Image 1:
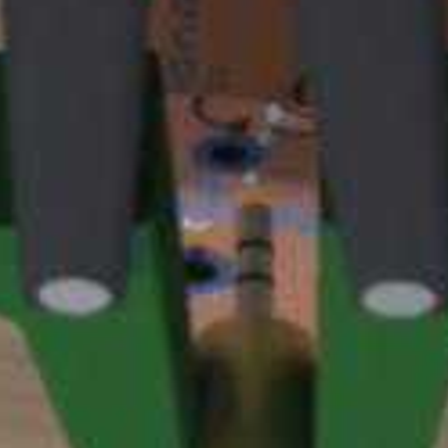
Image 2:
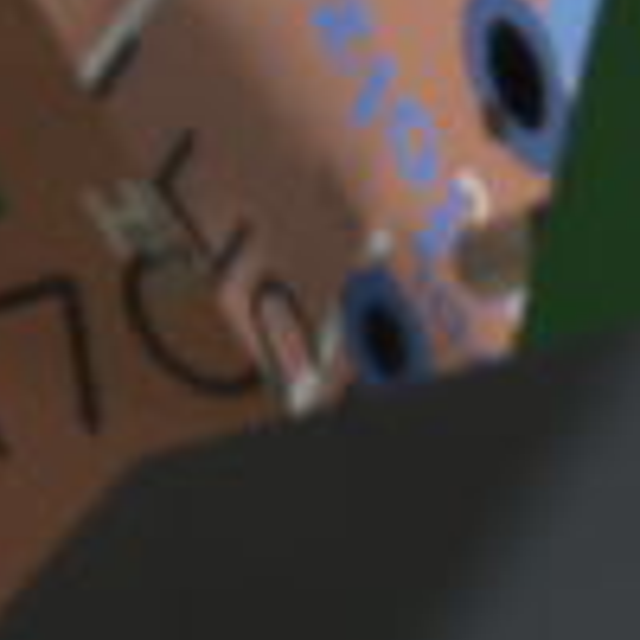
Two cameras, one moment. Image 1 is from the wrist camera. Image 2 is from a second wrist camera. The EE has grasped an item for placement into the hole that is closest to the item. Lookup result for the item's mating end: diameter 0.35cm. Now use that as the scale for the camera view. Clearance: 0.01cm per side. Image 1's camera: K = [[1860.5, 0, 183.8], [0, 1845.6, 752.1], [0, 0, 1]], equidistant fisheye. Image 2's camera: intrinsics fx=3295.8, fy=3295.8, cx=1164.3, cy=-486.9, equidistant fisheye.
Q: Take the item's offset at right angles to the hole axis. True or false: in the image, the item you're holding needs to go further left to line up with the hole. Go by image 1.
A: True

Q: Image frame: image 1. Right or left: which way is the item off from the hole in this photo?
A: It's off to the right.
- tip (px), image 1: (254, 208)
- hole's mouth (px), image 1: (228, 153)
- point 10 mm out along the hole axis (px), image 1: (226, 245)
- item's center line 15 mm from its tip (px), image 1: (254, 352)
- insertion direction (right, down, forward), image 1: [0.03, -0.97, 0.24]
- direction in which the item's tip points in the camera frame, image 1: [0.02, -0.97, 0.25]
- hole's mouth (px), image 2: (383, 340)
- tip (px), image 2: (467, 266)
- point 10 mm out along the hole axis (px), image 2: (576, 284)
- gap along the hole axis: 5.9 mm
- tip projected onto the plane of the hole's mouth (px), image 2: (355, 300)
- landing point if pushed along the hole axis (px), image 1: (255, 155)
